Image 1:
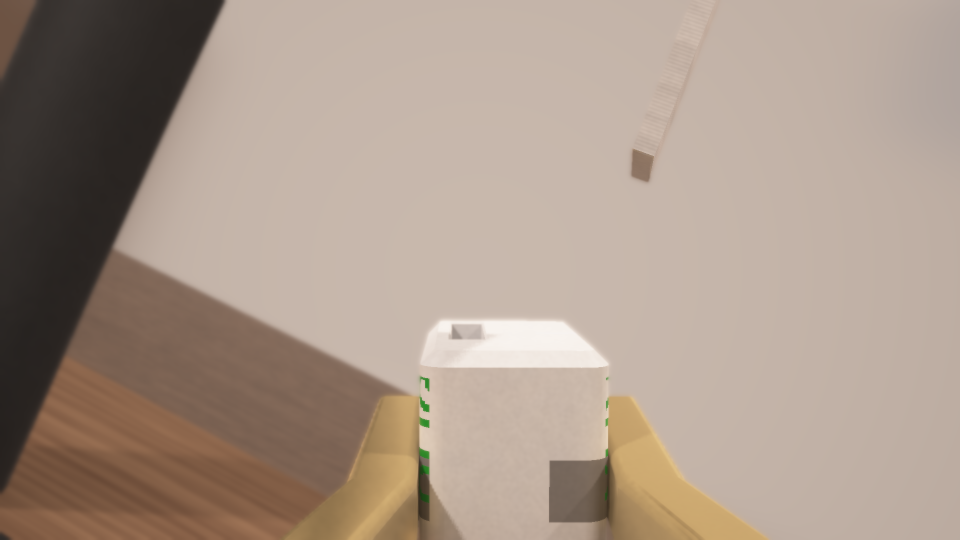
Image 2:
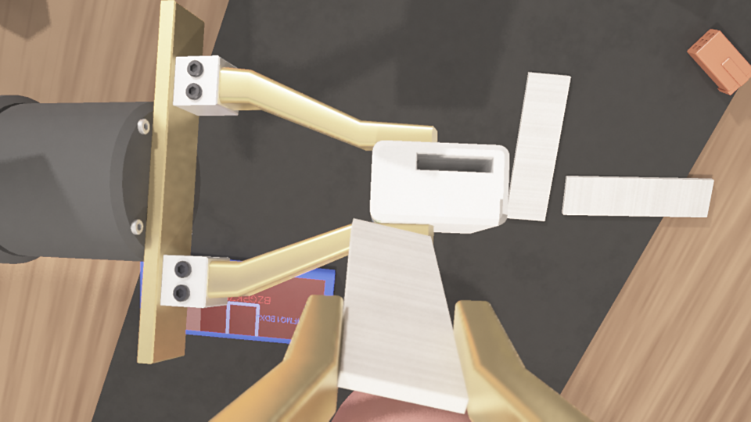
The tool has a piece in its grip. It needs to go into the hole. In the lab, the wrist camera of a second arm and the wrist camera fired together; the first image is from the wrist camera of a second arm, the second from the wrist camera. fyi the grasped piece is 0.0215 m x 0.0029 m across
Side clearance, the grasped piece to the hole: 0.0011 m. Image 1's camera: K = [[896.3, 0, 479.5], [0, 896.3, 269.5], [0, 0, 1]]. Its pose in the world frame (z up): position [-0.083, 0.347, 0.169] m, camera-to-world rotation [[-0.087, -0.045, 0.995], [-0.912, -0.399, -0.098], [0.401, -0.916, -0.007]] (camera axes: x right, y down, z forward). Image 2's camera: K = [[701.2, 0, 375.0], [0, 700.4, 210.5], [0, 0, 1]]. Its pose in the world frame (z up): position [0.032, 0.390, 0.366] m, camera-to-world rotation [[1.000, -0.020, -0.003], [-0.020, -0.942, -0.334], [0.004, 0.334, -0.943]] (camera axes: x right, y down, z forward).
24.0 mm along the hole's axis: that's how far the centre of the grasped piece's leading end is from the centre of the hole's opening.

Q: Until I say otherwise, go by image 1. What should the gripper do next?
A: Swing the piece's back end 21° left and 4° toward the camera, pivoting on its leading end. Turn it 11° counterclockwise, as seen from its back end. Move the piece 24.6 mm left and 16.8 mm away from the camera. Then slide it straight in.
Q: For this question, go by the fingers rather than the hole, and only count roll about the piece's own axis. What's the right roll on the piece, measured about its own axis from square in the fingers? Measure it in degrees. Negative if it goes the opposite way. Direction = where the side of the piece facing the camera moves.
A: -11
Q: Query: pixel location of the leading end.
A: (640, 168)
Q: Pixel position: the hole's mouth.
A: (467, 330)
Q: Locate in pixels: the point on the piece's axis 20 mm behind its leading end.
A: (696, 28)
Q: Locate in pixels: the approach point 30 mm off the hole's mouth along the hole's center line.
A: (468, 136)
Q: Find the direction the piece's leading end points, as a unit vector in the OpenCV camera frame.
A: [-0.37, 0.93, 0.01]
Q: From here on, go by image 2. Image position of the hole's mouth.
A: (455, 163)
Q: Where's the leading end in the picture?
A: (391, 232)
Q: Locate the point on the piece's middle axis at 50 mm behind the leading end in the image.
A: (397, 313)
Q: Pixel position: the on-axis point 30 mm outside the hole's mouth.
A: (467, 147)
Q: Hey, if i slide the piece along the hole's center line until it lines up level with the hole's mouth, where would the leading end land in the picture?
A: (389, 235)
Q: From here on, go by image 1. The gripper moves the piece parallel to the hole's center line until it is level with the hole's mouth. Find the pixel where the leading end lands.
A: (638, 346)
